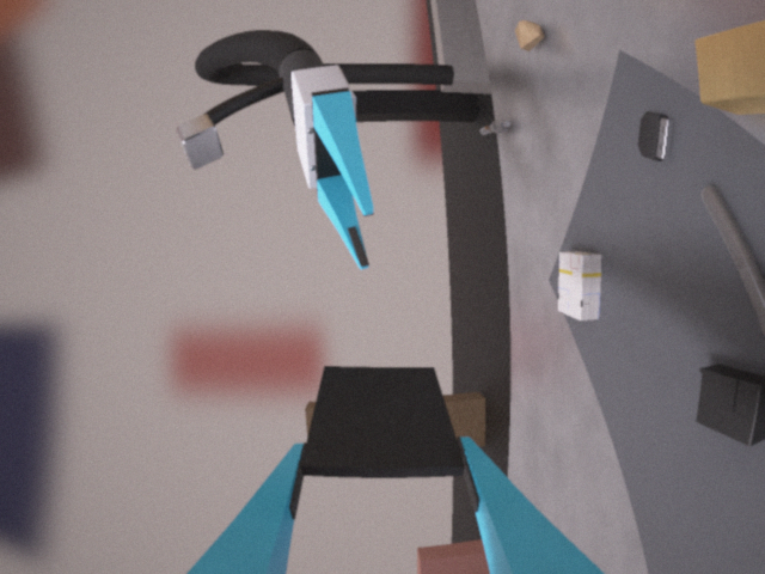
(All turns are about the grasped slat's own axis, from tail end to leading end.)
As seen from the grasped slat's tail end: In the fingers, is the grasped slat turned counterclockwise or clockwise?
clockwise
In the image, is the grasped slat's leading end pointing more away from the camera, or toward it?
away
